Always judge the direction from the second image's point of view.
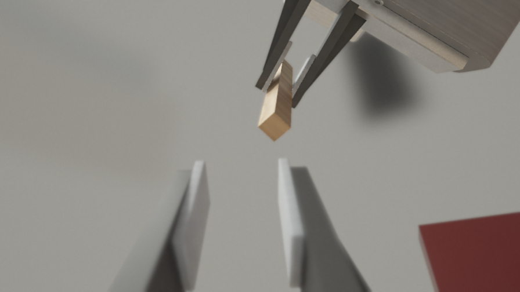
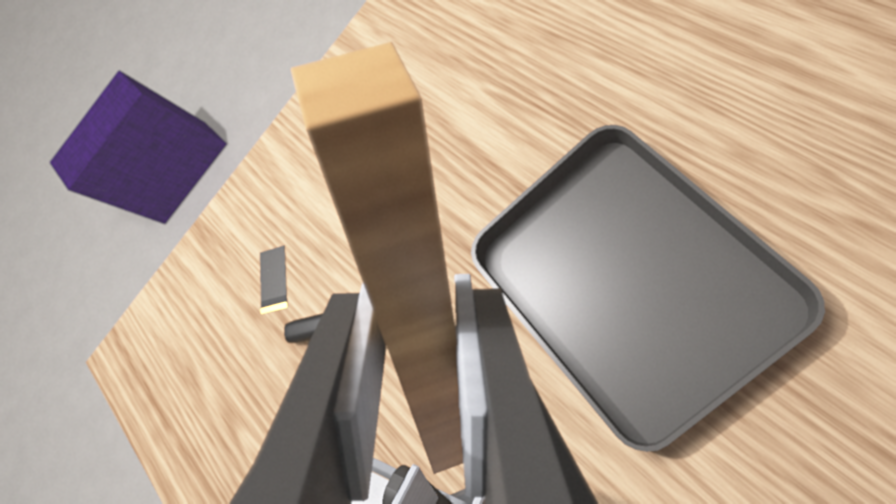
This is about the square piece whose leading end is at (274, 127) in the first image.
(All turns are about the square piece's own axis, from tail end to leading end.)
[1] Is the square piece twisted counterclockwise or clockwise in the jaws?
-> counterclockwise
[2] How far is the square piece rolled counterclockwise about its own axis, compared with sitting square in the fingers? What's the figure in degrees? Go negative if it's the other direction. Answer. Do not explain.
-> +17
